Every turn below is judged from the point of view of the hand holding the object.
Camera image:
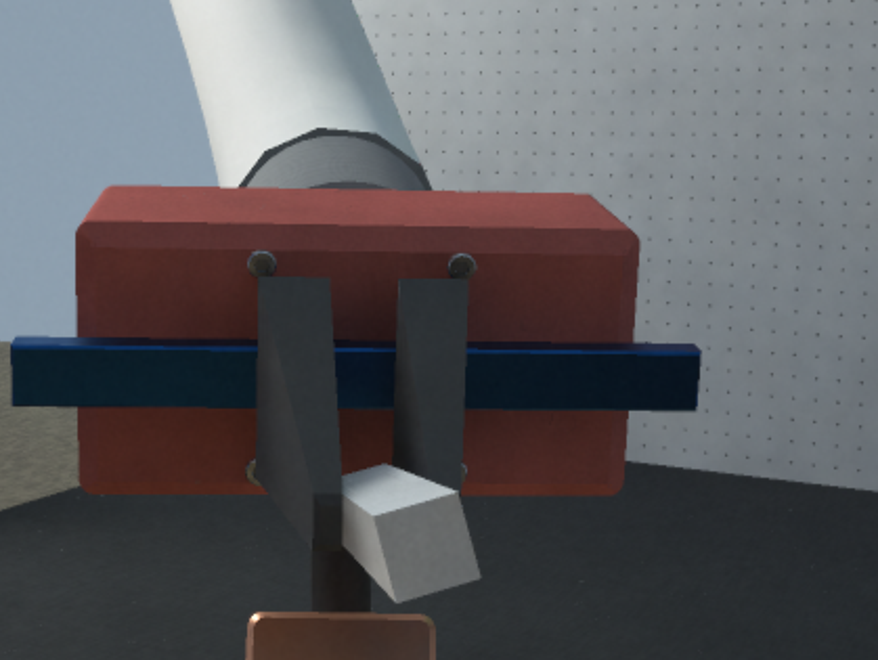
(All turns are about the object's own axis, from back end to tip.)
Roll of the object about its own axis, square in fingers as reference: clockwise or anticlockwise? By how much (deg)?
Clockwise, 16°
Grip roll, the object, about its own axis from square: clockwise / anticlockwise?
Clockwise
